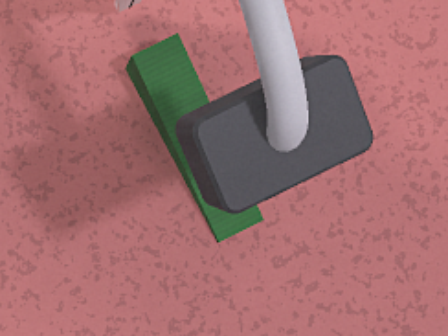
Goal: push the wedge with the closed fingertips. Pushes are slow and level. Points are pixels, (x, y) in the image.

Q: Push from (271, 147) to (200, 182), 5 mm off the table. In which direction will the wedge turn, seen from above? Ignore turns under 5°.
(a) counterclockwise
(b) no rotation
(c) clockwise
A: c
